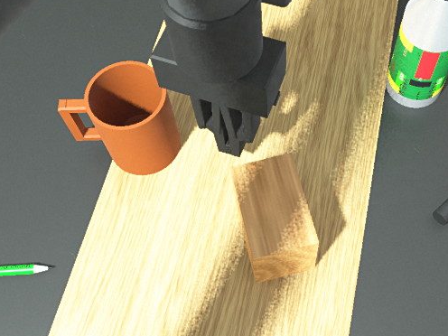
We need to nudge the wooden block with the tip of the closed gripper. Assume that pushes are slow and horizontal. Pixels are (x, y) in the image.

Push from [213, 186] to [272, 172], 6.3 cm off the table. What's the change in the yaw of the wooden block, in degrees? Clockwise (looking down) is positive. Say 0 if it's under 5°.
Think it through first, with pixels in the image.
In the image, it goes mostly right.
The center of mass is at [273, 219]. Projected to the push's height, it's at [273, 207].
The push's line passes above the center of mass.
Pushing right, above the center of mass, turns it clockwise.
Answer: 43
